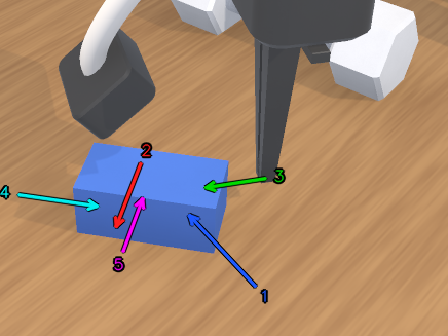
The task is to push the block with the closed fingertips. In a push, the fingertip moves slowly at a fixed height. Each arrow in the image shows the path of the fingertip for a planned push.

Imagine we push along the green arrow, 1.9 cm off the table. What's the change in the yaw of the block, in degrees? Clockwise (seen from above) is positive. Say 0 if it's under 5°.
0
